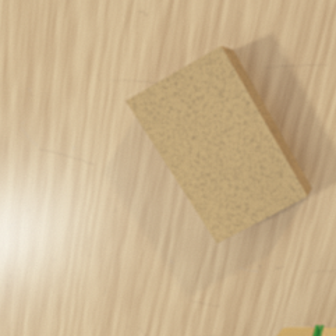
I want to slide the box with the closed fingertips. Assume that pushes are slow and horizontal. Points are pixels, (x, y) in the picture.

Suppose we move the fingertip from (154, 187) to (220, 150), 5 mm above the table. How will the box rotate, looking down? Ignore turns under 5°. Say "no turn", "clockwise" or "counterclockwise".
no turn
